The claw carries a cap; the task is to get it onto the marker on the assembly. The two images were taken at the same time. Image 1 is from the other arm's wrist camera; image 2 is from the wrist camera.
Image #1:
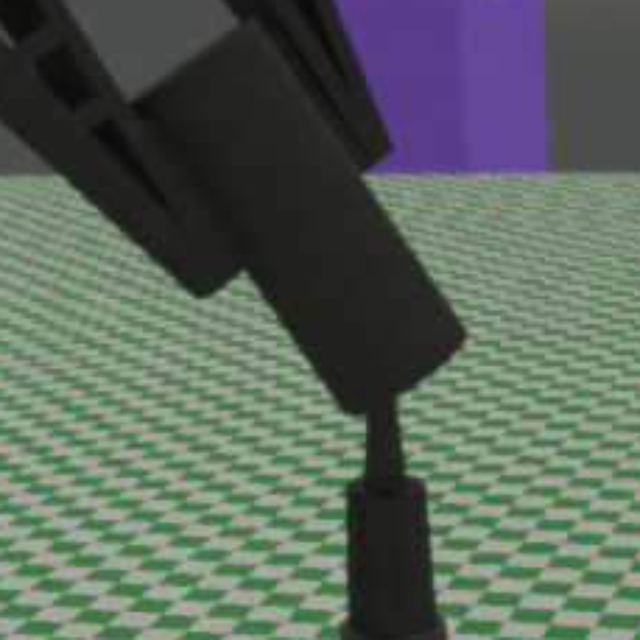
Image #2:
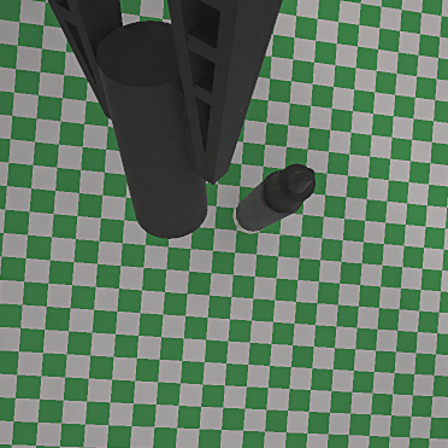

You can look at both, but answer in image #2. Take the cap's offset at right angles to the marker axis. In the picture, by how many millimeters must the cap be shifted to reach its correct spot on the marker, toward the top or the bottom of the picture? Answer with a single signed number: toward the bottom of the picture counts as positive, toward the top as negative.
-10 mm
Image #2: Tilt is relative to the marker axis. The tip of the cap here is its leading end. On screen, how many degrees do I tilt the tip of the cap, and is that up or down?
30°, up
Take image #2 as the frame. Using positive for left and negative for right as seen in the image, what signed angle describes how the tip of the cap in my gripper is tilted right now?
-7°
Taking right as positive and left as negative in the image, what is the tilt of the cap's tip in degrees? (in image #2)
7°
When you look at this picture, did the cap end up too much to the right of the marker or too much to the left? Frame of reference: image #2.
left
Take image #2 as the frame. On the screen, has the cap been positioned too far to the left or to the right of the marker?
It has been positioned too far to the left.
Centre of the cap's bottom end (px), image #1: (407, 374)
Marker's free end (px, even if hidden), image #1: (381, 393)
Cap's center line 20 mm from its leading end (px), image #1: (294, 211)
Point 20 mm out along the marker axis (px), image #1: (372, 221)
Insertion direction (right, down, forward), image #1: [0.06, 0.99, 0.13]
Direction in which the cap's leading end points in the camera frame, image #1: [0.57, 0.82, 0.09]
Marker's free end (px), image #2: (308, 174)
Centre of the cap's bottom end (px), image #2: (171, 209)
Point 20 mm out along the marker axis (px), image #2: (335, 155)
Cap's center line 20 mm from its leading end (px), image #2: (160, 140)
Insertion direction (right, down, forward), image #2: [-0.14, -0.01, 0.99]
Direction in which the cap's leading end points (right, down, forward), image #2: [0.00, 0.50, 0.87]
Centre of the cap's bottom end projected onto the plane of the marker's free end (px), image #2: (170, 215)
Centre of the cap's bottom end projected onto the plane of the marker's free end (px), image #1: (411, 469)
